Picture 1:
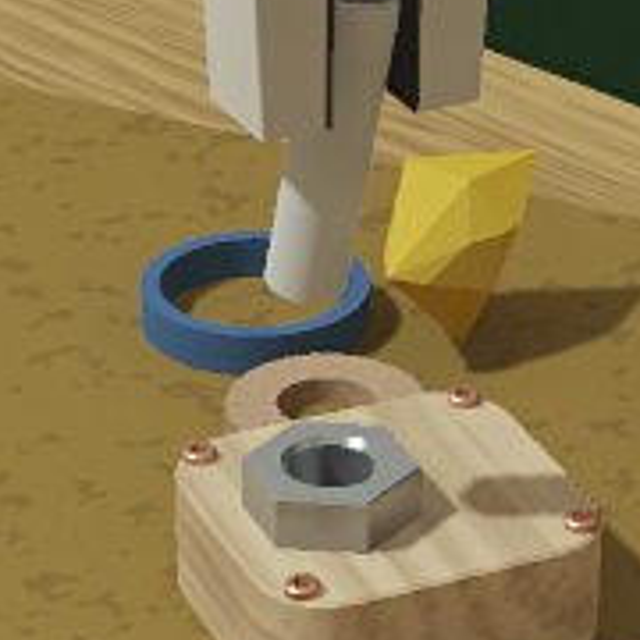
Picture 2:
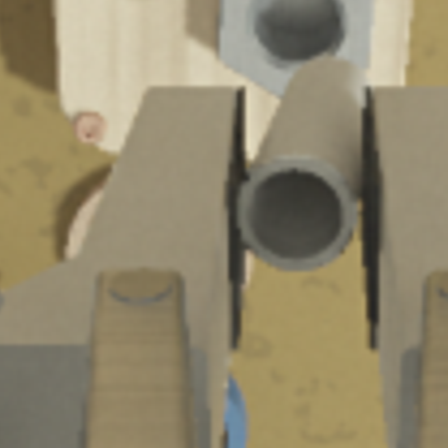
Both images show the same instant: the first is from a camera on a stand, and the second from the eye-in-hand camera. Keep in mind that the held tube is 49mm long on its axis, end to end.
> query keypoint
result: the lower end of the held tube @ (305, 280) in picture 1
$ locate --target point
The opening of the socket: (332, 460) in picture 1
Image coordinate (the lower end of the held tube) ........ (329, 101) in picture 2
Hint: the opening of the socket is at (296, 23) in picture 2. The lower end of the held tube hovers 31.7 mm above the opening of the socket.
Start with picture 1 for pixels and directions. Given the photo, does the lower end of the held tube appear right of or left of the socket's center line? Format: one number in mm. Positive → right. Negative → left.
-4.0
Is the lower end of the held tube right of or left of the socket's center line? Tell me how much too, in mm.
4.0 mm left
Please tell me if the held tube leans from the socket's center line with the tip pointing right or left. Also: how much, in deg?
9° left
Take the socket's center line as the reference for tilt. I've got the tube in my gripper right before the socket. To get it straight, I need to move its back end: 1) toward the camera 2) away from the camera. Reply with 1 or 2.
2
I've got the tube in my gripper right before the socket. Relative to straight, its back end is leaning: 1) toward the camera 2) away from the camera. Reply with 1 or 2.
1
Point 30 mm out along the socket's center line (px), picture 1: (333, 284)
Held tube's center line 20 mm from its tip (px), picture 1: (326, 165)
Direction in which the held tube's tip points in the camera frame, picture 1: [-0.19, 0.83, 0.52]
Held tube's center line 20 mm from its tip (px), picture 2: (318, 139)
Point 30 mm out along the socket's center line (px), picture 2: (295, 98)
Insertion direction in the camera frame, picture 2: [0.00, -0.45, 0.89]
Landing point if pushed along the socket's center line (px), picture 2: (326, 22)
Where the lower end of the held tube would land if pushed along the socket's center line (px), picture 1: (305, 468)
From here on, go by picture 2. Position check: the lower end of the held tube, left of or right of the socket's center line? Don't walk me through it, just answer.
Right
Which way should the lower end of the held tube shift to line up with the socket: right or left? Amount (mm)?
4.6 mm left
